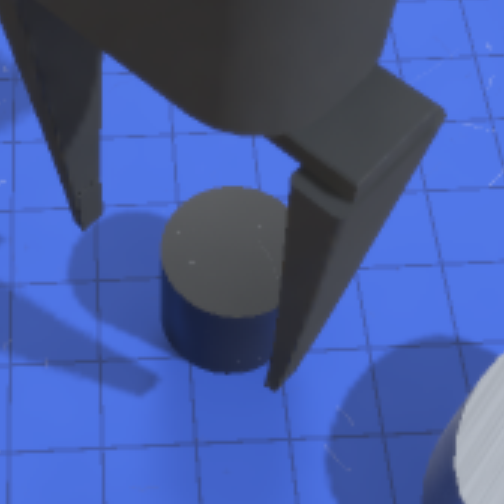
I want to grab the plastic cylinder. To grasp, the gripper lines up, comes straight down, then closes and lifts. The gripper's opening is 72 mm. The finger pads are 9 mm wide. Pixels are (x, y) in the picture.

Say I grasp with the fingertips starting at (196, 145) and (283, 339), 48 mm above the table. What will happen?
The fingers miss it, and close on air.
